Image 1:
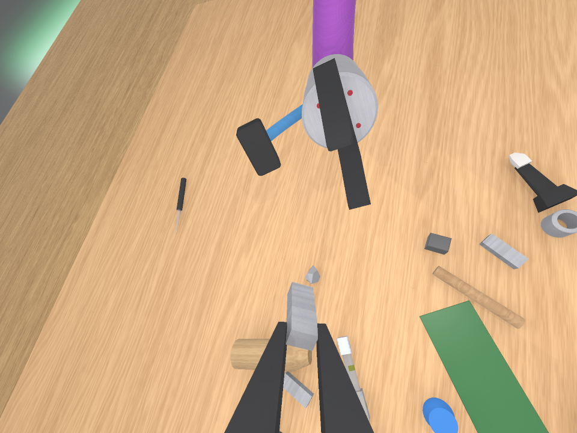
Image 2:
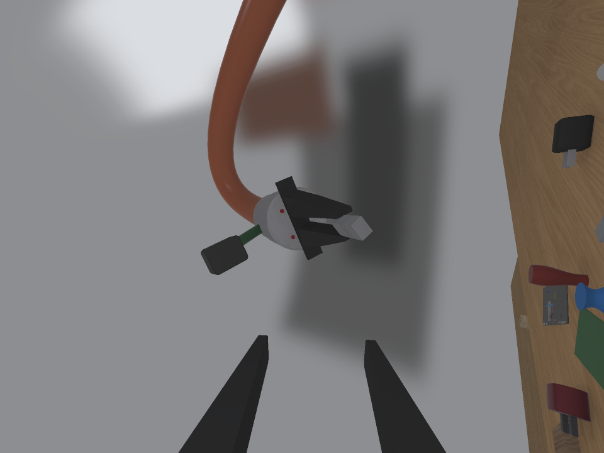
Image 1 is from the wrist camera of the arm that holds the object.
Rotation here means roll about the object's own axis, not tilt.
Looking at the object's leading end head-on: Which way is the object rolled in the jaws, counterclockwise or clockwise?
counterclockwise
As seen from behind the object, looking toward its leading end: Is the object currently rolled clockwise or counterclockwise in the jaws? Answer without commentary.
clockwise
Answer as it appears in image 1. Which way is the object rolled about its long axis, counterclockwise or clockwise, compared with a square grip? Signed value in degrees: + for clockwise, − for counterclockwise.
17
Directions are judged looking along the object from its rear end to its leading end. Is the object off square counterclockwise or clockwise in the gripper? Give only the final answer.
clockwise
